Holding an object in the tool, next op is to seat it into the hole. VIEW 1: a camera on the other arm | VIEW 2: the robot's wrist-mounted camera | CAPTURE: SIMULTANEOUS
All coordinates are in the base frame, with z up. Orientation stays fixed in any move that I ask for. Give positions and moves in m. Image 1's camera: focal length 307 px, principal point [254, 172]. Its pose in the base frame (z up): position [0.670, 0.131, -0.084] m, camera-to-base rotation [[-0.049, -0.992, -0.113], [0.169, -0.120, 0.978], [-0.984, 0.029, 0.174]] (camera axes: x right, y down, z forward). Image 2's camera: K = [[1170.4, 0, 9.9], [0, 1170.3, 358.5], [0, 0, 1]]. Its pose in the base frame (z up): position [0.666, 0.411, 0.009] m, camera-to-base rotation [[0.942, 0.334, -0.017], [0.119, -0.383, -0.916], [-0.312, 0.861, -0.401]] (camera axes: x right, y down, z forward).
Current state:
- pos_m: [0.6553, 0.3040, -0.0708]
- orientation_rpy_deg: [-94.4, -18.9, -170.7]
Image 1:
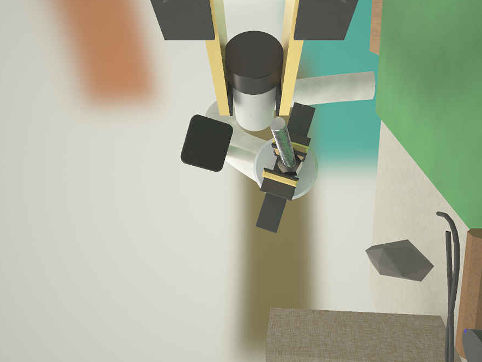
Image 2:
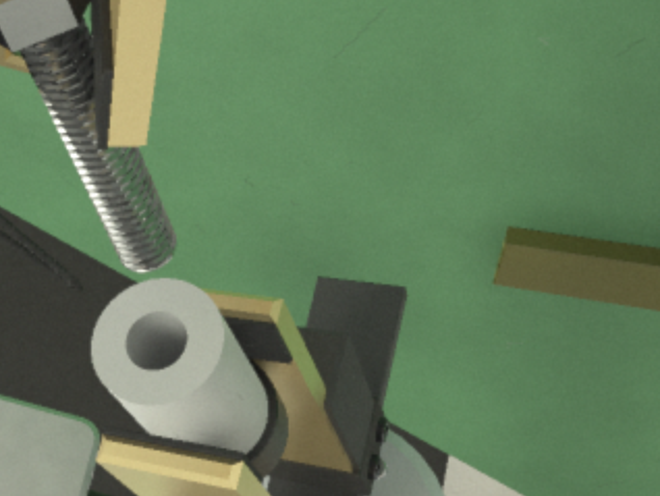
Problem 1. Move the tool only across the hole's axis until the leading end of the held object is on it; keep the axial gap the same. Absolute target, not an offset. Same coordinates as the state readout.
[0.6580, 0.3035, -0.0602]
